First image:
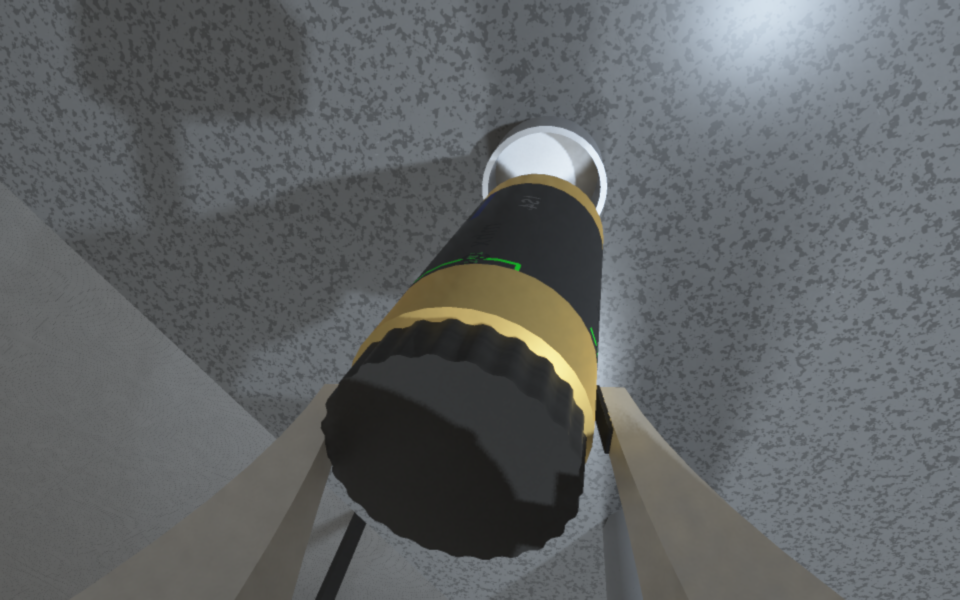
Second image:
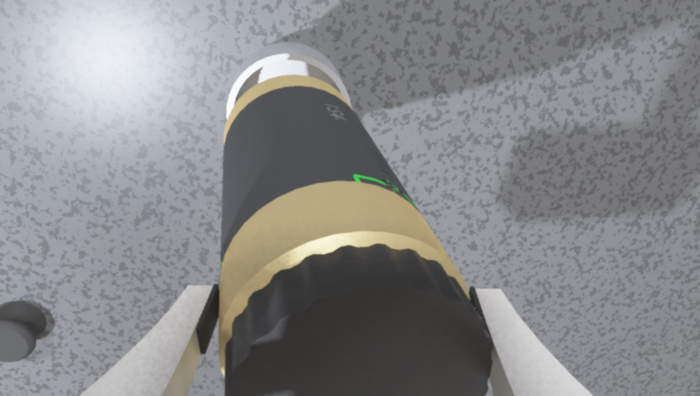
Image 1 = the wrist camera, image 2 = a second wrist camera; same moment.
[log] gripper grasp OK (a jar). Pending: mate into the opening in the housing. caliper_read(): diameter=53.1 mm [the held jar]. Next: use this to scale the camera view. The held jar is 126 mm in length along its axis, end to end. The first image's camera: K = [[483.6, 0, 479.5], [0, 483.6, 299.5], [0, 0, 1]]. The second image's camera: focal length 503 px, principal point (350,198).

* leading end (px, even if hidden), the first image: (536,237)
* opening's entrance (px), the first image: (543,190)
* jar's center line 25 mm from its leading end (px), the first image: (527,260)
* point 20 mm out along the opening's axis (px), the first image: (540,203)
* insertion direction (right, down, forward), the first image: [0.16, -0.48, 0.86]
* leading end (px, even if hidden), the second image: (292,139)
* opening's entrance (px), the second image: (290,117)
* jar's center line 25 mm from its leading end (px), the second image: (299,165)
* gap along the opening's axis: 46.8 mm
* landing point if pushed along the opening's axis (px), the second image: (289,105)
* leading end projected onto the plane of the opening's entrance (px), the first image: (542,202)

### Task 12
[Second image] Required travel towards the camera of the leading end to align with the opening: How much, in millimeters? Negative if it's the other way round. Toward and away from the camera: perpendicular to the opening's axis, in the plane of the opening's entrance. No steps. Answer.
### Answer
-5.9

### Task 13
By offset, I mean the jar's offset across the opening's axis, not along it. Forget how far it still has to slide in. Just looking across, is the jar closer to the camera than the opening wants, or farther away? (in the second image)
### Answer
closer

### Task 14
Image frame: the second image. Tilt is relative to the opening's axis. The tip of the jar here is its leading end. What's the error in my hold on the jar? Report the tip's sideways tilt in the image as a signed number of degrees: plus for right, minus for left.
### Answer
-4°

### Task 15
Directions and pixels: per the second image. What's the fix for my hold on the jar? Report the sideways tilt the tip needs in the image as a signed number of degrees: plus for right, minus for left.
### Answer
4°

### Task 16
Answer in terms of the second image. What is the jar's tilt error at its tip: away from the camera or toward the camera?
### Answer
The tip is off by 2° toward the camera.

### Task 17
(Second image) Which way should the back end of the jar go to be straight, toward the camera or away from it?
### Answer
Toward the camera, by 2°.

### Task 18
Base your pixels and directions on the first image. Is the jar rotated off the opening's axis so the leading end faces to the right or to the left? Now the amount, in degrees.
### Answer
right, 4 degrees

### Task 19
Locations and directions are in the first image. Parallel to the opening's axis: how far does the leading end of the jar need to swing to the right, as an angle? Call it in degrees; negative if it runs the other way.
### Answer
-4
